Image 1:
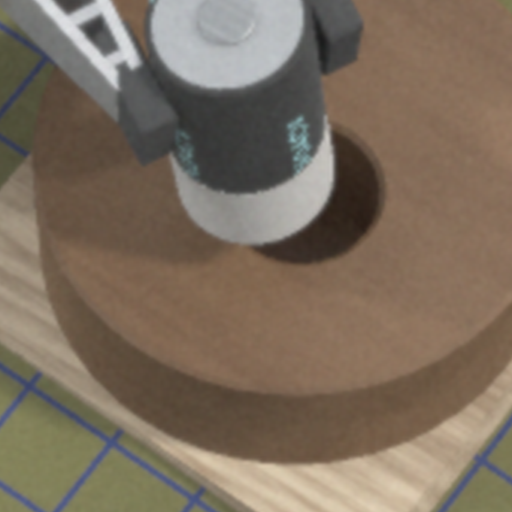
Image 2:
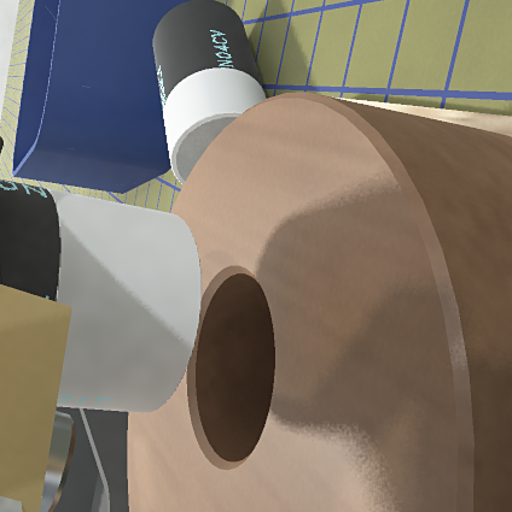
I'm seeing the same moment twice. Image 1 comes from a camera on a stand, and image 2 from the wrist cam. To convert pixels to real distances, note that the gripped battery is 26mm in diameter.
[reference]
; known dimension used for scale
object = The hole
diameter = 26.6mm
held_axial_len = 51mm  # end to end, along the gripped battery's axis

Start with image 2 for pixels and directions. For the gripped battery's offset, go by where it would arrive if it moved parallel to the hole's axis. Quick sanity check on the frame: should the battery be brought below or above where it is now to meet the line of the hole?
Below
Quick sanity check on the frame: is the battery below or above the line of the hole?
Above
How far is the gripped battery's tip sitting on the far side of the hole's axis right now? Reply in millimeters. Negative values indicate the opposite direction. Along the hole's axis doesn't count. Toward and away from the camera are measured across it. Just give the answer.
-6.0
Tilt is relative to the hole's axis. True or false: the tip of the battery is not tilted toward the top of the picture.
True
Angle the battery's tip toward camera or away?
toward
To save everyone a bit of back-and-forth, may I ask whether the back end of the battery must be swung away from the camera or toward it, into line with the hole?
Away
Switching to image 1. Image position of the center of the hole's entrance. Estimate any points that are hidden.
[300, 190]
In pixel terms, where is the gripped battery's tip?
[255, 174]
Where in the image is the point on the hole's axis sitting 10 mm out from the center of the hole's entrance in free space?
[302, 161]
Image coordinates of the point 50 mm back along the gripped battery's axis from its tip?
[227, 21]
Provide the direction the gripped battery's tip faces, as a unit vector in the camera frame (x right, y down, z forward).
[0.17, 0.33, 0.93]
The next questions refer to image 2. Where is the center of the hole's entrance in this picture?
[225, 365]
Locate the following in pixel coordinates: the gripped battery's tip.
[155, 311]
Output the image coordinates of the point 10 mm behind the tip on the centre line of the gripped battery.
[83, 301]
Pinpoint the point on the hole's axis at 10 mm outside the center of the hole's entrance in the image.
[160, 360]
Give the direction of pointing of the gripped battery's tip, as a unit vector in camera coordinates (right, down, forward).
[0.89, 0.17, 0.43]
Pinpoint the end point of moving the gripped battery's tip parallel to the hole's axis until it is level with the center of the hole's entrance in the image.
[248, 319]
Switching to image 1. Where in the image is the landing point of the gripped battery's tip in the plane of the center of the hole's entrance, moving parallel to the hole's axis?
[255, 213]
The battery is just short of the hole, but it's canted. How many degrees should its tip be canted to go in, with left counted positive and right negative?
+5°
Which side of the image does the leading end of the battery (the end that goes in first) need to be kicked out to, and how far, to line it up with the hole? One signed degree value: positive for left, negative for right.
5°
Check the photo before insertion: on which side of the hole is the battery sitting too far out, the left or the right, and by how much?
The left, 7.6 mm
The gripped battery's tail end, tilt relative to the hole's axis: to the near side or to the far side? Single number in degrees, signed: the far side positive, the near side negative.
-1
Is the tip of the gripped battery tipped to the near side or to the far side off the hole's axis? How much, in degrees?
Far side, 1 degree
